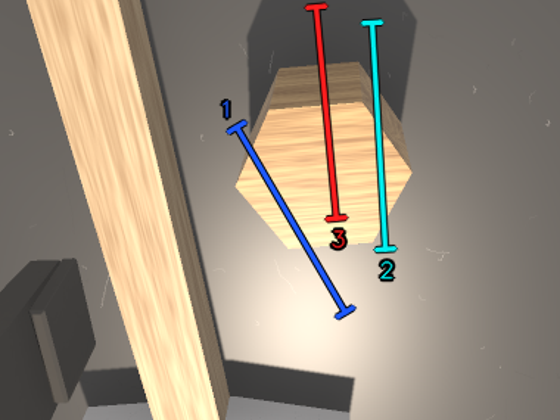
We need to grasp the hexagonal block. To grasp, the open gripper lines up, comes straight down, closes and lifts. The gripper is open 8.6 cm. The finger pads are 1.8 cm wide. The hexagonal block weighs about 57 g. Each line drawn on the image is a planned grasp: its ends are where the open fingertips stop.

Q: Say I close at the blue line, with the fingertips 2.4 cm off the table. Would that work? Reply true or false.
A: false
